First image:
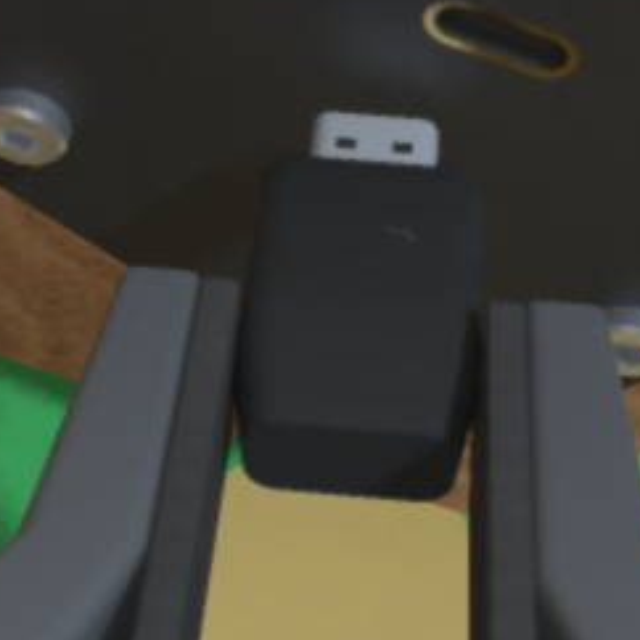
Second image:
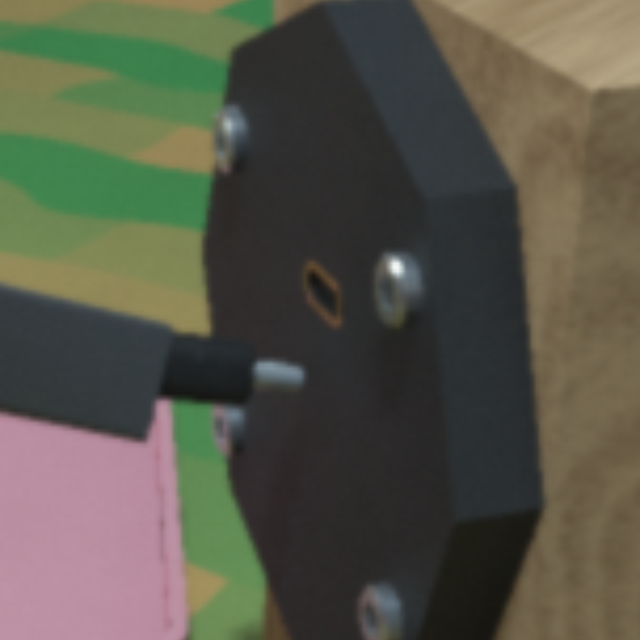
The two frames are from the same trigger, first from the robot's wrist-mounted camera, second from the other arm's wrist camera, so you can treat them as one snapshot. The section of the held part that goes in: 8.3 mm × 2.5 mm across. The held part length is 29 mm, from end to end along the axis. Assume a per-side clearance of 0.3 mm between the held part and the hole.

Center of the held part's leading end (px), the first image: (375, 128)
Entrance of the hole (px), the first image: (501, 38)
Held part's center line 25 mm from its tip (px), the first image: (353, 406)
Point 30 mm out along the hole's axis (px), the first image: (420, 455)
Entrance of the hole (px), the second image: (323, 293)
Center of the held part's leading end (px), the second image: (287, 377)
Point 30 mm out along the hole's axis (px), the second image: (31, 331)
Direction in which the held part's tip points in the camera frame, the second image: [0.91, 0.02, 0.42]
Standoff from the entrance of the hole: 2.0 mm
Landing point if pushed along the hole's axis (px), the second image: (305, 375)
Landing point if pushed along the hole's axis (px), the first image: (381, 105)
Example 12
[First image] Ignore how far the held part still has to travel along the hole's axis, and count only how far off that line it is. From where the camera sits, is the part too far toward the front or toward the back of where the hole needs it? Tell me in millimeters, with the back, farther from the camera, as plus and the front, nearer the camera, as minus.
+9.3 mm
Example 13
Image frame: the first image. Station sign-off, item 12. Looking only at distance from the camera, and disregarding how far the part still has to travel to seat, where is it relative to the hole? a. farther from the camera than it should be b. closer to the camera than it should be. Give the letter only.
a
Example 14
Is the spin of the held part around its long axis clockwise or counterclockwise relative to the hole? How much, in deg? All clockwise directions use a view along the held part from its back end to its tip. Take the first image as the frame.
Counterclockwise, 17 deg
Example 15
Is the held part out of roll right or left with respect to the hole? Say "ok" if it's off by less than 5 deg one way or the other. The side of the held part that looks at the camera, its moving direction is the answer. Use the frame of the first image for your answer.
Left
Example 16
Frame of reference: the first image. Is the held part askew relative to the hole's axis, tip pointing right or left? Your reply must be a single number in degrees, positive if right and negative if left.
-6
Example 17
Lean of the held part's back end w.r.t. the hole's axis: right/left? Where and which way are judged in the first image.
Right
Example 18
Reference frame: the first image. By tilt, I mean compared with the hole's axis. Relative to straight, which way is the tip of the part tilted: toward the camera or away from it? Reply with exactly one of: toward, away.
away
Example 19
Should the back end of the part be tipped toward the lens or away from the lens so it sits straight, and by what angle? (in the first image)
Away from the lens, 14°
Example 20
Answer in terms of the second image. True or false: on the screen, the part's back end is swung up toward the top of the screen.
True
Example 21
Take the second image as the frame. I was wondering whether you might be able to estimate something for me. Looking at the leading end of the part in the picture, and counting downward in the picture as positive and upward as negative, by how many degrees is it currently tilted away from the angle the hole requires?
+12°
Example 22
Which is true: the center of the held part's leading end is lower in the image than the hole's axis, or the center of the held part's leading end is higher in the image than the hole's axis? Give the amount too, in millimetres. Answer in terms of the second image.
Lower, 7.8 mm
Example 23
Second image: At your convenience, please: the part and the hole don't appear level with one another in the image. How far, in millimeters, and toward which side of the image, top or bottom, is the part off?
Toward the bottom, 7.8 mm
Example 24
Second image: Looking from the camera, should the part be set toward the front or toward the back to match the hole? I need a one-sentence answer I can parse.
It should be set toward the front.
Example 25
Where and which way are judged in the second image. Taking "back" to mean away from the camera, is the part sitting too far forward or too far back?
too far back
